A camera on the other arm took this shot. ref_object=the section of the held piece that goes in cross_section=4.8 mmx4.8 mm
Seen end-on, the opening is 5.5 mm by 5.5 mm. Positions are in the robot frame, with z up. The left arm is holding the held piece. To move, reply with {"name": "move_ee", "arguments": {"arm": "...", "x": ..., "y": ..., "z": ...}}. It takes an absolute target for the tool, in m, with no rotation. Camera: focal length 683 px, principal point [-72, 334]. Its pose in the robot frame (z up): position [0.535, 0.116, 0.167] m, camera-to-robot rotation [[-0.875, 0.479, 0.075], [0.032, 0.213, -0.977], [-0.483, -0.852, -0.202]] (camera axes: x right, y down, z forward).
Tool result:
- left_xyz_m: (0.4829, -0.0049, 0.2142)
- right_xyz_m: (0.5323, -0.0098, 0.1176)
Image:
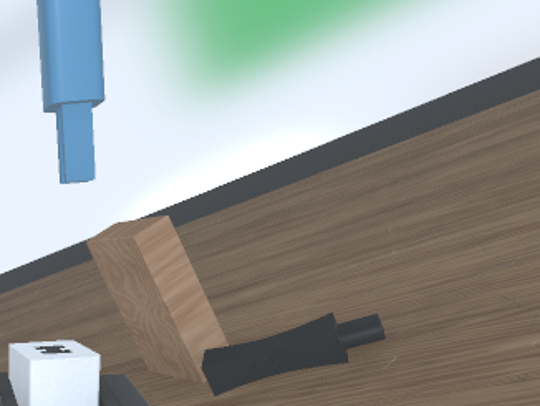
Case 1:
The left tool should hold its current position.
{"name": "move_ee", "arguments": {"arm": "left", "x": 0.4829, "y": -0.0049, "z": 0.2142}}
